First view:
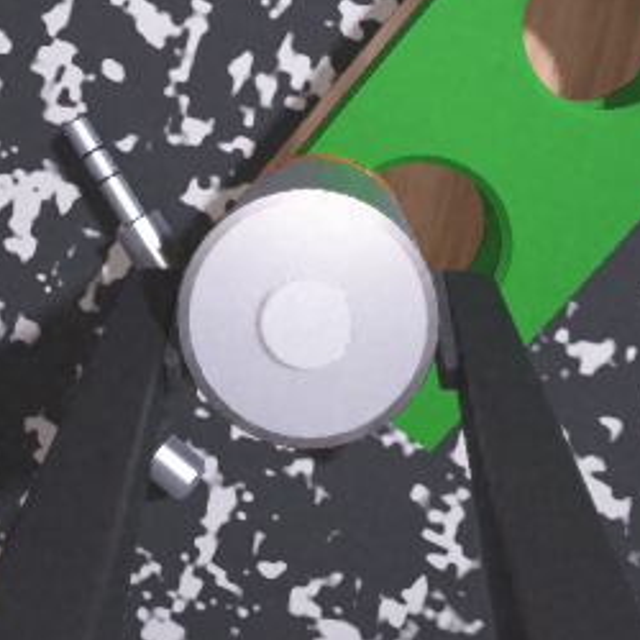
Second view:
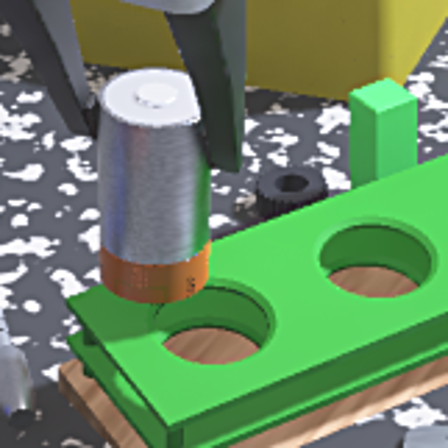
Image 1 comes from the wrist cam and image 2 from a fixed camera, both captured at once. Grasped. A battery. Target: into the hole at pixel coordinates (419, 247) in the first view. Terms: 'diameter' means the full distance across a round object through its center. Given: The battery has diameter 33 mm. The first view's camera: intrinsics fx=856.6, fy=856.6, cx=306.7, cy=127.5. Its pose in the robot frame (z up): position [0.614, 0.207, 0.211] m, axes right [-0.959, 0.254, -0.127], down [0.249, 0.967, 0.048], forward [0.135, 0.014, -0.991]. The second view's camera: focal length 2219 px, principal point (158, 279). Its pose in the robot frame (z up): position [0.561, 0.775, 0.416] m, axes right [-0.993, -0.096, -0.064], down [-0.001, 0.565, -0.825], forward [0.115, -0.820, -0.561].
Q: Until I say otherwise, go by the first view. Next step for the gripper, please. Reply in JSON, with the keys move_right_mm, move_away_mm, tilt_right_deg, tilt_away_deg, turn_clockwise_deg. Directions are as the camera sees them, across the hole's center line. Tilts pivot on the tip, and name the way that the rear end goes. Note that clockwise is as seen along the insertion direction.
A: {"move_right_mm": 18.6, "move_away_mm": 9.1, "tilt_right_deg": 1, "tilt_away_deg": 6, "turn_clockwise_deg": 0}

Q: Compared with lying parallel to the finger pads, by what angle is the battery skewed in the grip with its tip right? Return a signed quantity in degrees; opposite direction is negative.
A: +2
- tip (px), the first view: (321, 237)
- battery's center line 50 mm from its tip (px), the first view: (310, 299)
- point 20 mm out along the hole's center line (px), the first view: (432, 277)
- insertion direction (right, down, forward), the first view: [0.01, -0.15, 0.99]
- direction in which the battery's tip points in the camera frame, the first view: [0.04, -0.04, 1.00]
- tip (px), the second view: (153, 272)
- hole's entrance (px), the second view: (211, 320)
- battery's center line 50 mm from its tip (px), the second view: (155, 129)
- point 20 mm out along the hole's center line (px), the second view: (213, 270)
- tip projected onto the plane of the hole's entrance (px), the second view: (153, 294)
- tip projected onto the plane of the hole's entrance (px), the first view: (320, 225)
